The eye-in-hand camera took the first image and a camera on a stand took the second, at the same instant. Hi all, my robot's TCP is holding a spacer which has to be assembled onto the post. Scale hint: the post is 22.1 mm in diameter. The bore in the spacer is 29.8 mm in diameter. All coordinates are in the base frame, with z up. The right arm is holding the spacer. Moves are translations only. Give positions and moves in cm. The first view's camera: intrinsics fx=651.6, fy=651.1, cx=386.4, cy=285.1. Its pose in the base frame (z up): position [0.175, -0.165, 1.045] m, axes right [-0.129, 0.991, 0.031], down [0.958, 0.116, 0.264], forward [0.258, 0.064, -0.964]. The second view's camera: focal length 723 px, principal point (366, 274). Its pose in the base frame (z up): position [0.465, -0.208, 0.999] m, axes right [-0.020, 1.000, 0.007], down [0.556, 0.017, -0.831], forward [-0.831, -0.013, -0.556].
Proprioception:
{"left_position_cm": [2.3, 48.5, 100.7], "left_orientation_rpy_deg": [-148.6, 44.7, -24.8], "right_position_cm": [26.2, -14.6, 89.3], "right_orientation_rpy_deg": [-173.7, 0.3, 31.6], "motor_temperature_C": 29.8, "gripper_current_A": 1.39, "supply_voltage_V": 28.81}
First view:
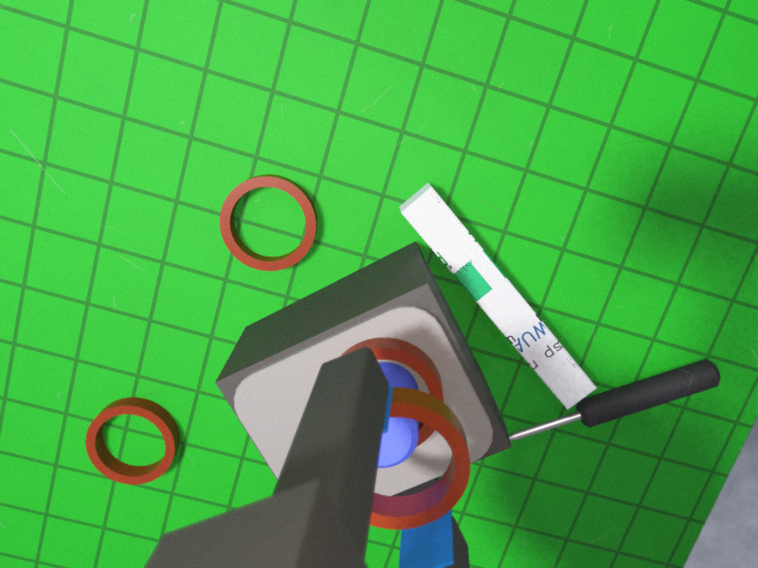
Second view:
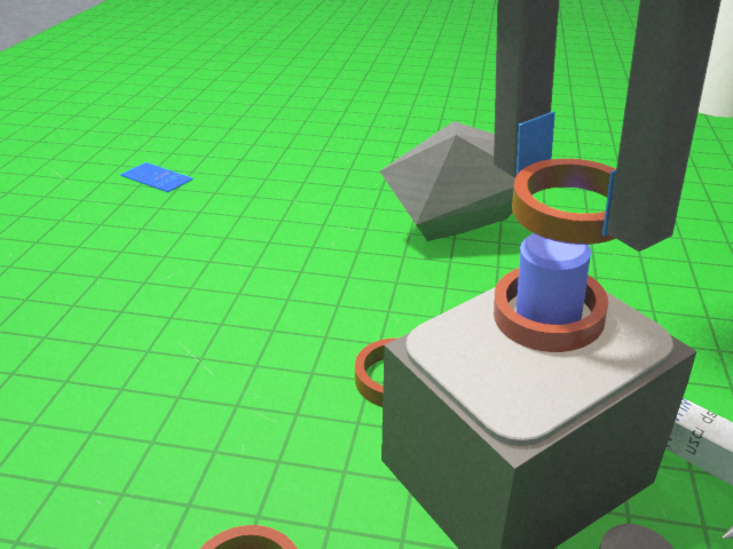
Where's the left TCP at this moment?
[2.3, 48.5, 100.7]

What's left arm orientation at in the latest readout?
[-148.6, 44.7, -24.8]

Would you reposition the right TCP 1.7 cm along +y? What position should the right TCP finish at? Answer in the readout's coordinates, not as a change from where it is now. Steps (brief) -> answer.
Now at [26.2, -14.6, 89.3]
Move by [0.0, 1.7, 0.0]
x: 26.2 + 0.0 = 26.2
y: -14.6 + 1.7 = -12.9
z: 89.3 + 0.0 = 89.3
So: [26.2, -12.9, 89.3]

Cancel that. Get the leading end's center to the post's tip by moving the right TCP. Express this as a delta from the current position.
[0.3, -0.4, -1.1]
